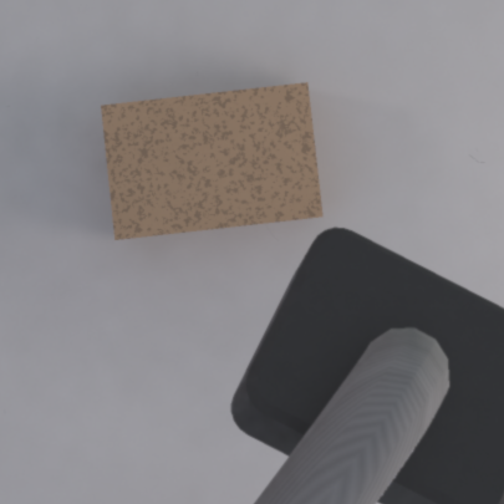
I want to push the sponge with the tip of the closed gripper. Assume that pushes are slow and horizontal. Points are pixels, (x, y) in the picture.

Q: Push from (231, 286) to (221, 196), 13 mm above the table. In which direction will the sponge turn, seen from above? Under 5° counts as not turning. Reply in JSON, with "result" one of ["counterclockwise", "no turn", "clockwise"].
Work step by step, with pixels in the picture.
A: In the picture, it goes mostly up.
The center of mass is at (213, 162).
The push's line passes through the center of mass.
Pushing up, through the center of mass, slides it with almost no turn.
Answer: {"result": "no turn"}
